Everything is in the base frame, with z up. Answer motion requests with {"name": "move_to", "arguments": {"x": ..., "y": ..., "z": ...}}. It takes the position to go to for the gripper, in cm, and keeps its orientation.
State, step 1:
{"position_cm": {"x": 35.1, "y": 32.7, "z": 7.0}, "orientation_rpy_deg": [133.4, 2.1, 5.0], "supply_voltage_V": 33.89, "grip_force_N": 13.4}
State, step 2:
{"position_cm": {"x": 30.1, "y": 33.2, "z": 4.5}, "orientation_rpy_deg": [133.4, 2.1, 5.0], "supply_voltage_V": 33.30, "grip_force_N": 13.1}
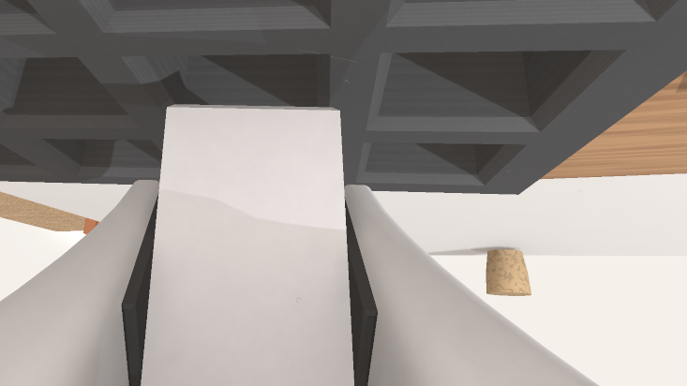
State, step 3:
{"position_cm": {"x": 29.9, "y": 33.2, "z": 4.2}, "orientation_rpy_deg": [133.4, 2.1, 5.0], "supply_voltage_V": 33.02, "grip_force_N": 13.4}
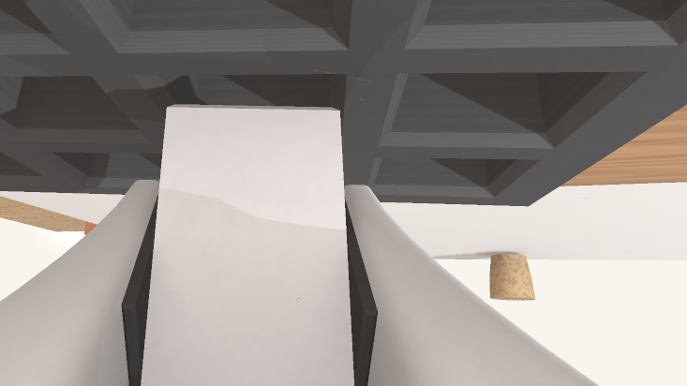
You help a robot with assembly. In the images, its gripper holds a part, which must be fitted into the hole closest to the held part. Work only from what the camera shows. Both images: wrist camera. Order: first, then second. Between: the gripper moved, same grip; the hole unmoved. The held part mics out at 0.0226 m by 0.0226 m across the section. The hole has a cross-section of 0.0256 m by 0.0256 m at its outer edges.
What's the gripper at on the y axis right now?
33.2

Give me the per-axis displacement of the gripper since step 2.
{"x": -0.2, "y": 0.0, "z": -0.3}

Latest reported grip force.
13.4 N

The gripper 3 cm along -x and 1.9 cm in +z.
{"name": "move_to", "arguments": {"x": 26.9, "y": 33.2, "z": 6.1}}
